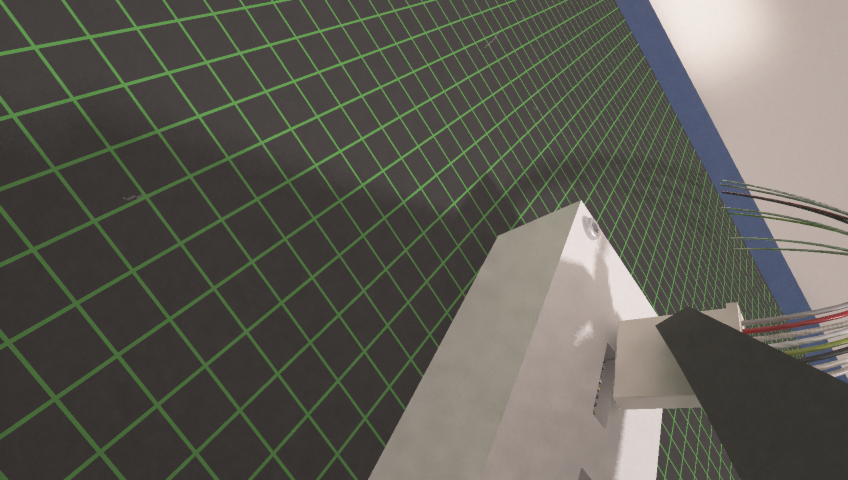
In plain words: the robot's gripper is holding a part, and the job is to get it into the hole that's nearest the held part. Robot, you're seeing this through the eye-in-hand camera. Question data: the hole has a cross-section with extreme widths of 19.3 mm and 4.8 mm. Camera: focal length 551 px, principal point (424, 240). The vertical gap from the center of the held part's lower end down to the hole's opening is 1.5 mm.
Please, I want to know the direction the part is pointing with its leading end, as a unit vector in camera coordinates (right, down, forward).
[-0.80, 0.20, 0.57]

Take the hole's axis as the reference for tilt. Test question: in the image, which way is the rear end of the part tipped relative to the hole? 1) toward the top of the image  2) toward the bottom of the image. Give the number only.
2

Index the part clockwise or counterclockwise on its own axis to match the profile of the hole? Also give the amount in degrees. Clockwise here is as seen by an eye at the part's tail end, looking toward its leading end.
clockwise, 11°

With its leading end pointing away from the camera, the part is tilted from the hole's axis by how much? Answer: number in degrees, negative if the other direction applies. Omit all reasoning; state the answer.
-7

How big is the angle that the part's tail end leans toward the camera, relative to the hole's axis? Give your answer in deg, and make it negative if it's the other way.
-7

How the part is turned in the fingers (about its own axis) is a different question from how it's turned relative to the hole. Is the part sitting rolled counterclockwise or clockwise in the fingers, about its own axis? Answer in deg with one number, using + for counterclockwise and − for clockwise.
11

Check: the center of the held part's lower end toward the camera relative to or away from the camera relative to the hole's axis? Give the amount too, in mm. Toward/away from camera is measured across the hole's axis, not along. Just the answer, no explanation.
away, 5 mm

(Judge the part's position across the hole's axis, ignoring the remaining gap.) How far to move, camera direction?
5 mm toward the camera.

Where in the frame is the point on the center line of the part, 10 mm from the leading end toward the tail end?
(669, 359)

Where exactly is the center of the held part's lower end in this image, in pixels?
(618, 363)

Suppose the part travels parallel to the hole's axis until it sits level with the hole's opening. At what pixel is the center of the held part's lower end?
(611, 364)

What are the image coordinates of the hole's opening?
(606, 383)

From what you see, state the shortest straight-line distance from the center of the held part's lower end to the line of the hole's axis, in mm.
6 mm
